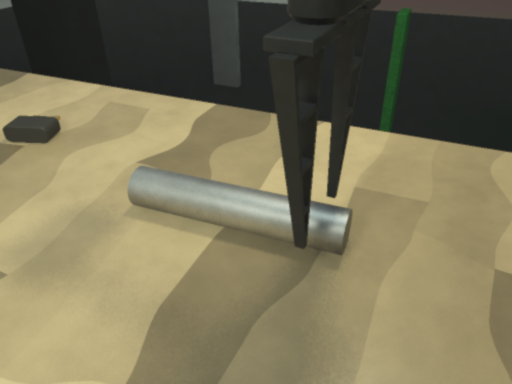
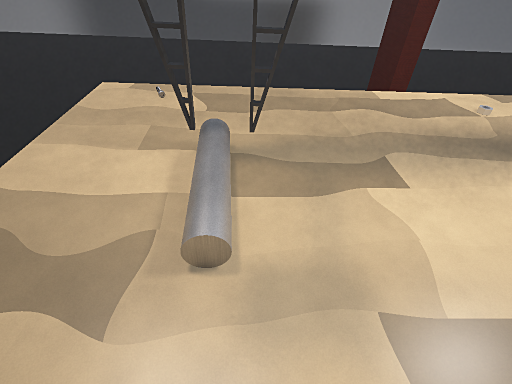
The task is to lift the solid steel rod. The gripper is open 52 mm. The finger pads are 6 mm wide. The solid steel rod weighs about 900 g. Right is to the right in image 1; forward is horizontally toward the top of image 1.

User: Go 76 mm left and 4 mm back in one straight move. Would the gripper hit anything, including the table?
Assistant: Yes
